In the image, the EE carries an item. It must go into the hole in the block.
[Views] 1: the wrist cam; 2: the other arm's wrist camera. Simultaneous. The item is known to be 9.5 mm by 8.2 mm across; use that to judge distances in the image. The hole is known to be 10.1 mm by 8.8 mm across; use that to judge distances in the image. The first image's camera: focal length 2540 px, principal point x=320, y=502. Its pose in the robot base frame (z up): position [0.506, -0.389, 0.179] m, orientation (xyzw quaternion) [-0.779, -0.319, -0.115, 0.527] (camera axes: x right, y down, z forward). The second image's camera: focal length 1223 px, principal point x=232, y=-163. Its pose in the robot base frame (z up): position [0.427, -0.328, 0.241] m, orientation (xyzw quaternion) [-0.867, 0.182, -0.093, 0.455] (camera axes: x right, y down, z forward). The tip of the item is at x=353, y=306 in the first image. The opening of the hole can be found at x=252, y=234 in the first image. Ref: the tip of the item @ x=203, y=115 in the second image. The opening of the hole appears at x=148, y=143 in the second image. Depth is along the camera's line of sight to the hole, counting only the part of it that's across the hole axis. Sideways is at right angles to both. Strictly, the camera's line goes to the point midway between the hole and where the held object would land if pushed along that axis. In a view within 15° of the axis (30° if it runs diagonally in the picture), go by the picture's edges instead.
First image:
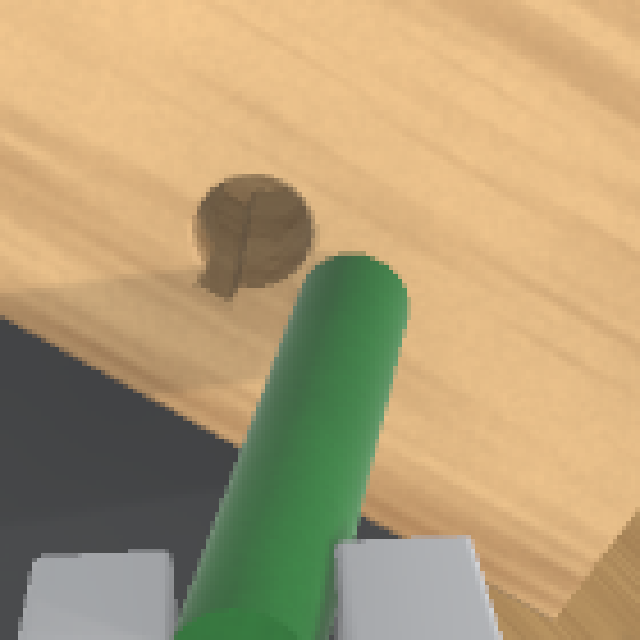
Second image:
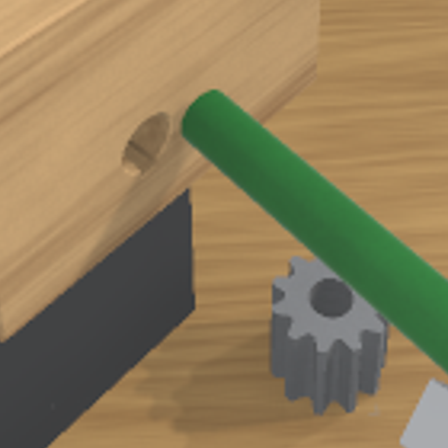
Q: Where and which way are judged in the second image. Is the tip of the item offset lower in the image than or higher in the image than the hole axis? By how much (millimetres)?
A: Higher, 7.4 mm
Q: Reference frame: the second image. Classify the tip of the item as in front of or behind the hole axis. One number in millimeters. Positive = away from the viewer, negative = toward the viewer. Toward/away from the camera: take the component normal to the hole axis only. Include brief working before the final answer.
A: The second image: tip at x=203, y=115, hole at x=148, y=143
The first image: tip at x=353, y=306, hole at x=252, y=234
Let g be the gap along the axis, d the offset away from the second image's camera, and s the offset downward in the second image
s ≈ -7.4 mm
In the second image it looks 3.8 mm out along the axis: 0.87 g + 0.5 d + 0.01 s = 3.8
In the first image it looks 3.9 mm out along the axis: 0.38 g + 0.91 d + 0.16 s = 3.9
Solving: g = 1.6 mm, d = 4.9 mm
Answer: 4.9
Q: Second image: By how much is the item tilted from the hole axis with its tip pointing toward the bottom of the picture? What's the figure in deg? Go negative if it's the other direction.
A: -4
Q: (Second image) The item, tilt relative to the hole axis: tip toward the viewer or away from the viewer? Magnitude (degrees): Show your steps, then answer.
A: If it were straight, the item would be seen about 61° from end-on
It's seen about 58° from end-on
Its tail end leans 61 - 58 = 3° toward the viewer, so its tip points away from the viewer
Answer: Away, 3°
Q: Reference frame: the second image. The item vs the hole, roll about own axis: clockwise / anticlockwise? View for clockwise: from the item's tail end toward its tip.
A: Anticlockwise
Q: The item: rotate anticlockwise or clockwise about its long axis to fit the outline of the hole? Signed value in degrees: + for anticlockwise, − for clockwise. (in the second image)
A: -33
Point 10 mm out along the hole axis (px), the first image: x=243, y=288
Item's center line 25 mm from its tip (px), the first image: x=312, y=441
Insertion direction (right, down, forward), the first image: [0.04, -0.47, 0.88]
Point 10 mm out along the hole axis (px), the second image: x=201, y=184
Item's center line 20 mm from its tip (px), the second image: x=304, y=202
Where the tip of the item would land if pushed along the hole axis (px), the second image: x=194, y=109
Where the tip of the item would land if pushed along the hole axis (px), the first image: x=354, y=297
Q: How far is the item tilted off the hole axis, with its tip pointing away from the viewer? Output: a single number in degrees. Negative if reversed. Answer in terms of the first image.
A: 3
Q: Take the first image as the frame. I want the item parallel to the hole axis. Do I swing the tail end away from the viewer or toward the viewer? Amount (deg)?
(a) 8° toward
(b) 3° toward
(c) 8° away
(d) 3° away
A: d
